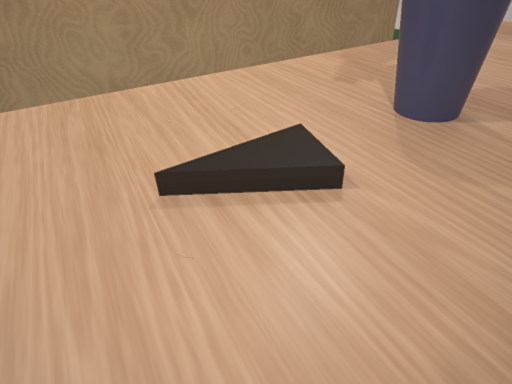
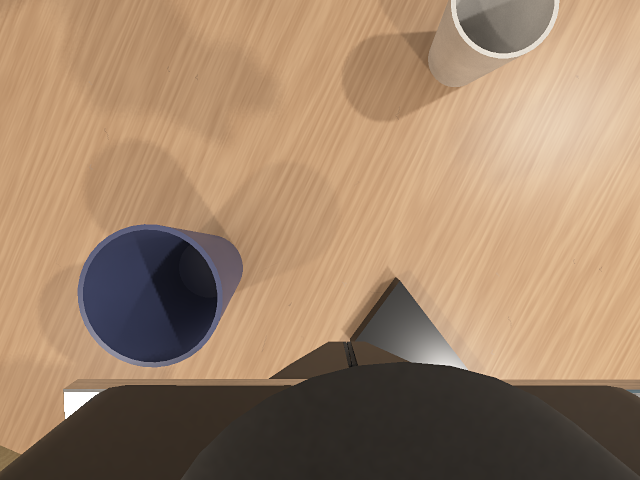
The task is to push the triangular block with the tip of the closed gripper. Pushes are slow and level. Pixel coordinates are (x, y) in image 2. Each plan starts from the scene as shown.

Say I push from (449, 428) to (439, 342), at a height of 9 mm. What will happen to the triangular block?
It slides, and turns counterclockwise by about 30° (seen from above).

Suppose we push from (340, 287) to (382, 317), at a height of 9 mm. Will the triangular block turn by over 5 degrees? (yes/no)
no

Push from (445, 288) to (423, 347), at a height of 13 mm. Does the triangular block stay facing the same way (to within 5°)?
No.

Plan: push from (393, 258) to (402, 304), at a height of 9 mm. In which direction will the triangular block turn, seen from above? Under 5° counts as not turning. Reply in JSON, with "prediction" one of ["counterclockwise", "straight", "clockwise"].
{"prediction": "straight"}

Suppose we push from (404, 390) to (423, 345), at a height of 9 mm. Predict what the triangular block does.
It slides, and turns counterclockwise by about 25° (seen from above).

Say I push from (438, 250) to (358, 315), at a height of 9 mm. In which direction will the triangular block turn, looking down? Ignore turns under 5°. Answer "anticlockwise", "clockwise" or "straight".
anticlockwise

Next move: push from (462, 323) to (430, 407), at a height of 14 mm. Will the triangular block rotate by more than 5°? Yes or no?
Yes

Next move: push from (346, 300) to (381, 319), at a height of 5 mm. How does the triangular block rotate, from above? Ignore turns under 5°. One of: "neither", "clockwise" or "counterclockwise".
neither

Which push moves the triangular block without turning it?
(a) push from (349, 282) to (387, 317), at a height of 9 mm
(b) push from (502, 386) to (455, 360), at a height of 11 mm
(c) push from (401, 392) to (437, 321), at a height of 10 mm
(a)

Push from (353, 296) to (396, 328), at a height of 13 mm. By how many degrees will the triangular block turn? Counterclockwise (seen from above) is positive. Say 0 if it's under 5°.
0
